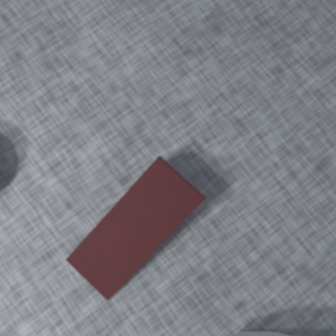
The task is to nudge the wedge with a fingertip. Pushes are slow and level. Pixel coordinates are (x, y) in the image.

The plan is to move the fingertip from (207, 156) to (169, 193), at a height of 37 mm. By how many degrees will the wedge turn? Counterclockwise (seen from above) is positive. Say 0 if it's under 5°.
0
